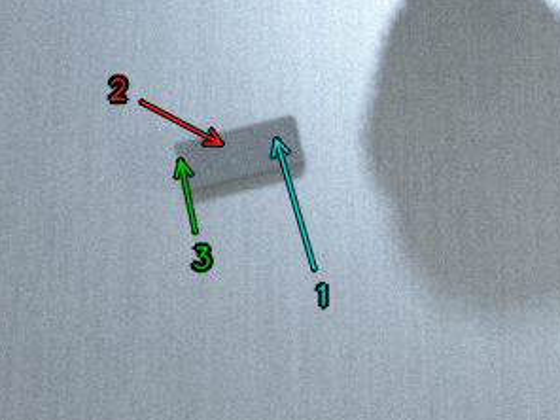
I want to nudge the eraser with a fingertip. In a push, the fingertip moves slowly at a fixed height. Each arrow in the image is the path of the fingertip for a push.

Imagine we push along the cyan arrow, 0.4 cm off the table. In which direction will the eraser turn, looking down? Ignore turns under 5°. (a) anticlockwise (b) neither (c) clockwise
a
